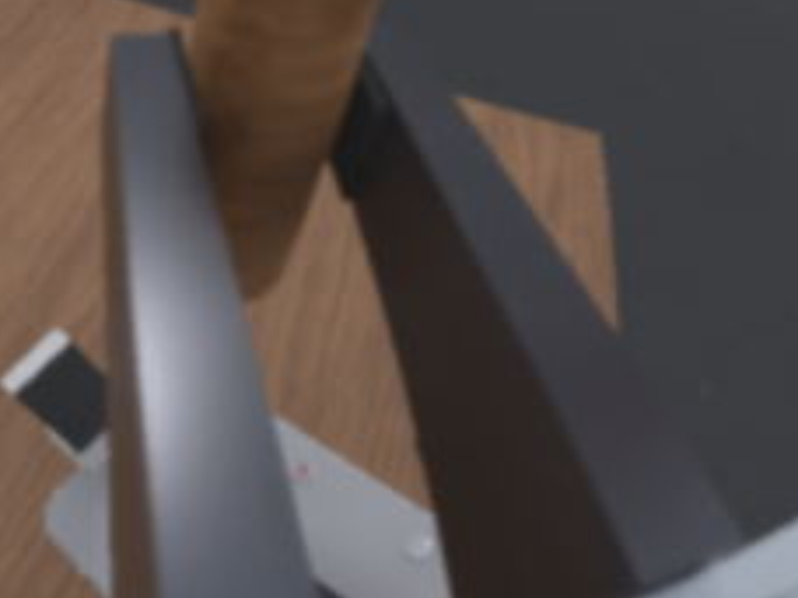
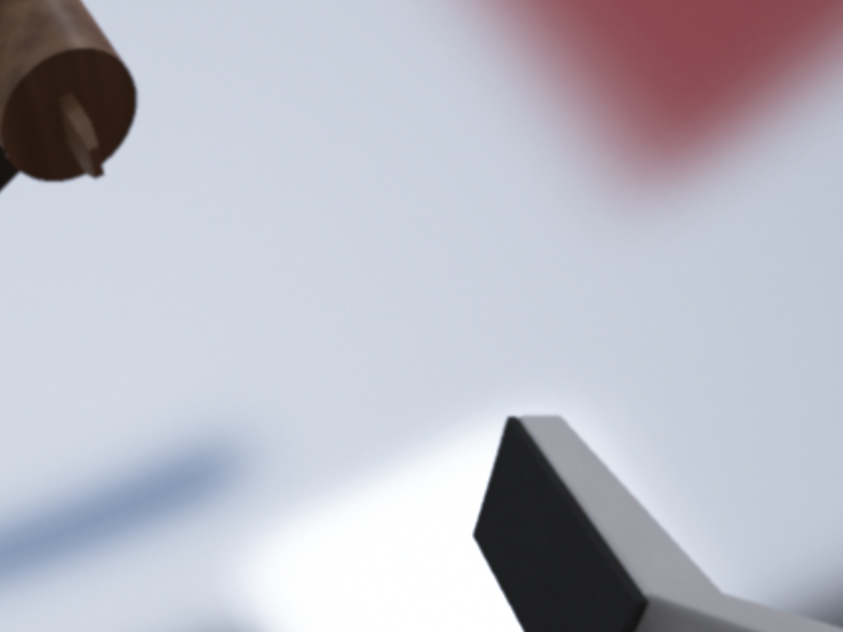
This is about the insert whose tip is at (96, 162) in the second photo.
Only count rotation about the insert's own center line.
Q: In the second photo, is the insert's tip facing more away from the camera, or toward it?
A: Toward

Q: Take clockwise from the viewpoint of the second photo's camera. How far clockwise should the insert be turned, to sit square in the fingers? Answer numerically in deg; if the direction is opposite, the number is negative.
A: -20
